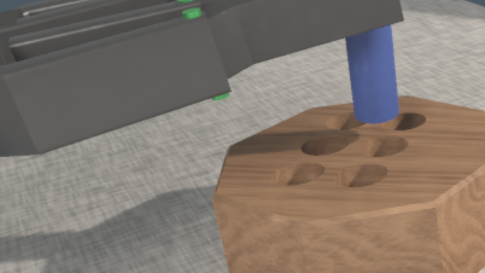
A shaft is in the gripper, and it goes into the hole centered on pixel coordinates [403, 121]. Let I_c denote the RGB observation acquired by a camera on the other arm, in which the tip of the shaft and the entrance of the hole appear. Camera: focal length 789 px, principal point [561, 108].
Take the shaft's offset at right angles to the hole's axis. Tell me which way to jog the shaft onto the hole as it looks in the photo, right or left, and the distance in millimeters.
Right, 8.9 millimeters

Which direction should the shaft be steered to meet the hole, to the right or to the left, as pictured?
It should be steered to the right.

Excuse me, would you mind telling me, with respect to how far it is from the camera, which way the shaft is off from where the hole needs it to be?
Too near the camera

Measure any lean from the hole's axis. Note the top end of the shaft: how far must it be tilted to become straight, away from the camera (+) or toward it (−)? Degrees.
6.2°

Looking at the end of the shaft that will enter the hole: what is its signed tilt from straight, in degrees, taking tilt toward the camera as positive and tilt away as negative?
-6.2°

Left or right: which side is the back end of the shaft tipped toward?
Right

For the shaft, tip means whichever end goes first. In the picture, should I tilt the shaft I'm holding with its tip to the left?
No
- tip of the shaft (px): [376, 112]
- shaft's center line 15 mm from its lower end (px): [372, 74]
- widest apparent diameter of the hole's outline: 45 px
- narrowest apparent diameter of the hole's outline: 17 px
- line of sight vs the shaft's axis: 62.1°
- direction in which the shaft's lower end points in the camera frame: [-0.02, 0.88, 0.47]
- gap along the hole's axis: 8.4 mm
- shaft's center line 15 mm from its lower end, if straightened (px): [371, 72]
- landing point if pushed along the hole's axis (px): [380, 134]
